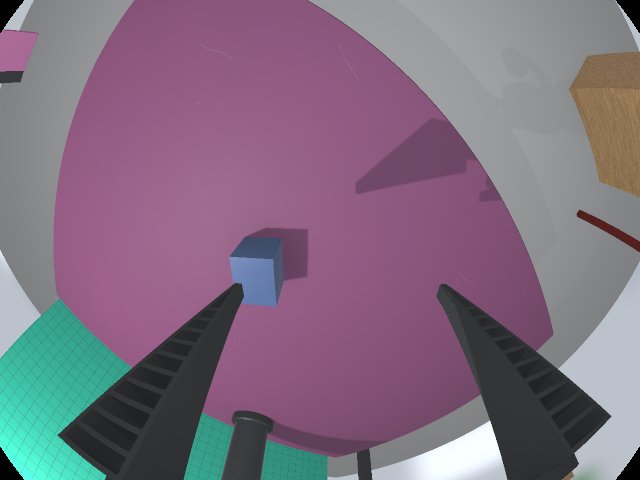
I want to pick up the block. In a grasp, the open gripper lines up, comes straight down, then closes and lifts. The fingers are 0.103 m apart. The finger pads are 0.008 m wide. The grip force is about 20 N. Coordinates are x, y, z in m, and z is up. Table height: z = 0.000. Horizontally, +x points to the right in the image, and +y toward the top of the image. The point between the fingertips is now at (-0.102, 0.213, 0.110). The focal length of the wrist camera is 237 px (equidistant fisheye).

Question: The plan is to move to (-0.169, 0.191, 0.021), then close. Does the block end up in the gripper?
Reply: Yes

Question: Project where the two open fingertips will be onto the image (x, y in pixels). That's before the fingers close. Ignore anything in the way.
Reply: (209, 250) and (318, 253)

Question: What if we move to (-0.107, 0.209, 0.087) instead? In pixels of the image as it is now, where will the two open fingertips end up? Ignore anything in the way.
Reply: (247, 274) and (414, 275)

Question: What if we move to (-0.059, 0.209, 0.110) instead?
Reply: (326, 298) and (494, 290)

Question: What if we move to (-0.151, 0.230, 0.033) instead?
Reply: (214, 214) and (341, 214)

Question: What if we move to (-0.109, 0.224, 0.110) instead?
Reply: (227, 270) and (432, 272)
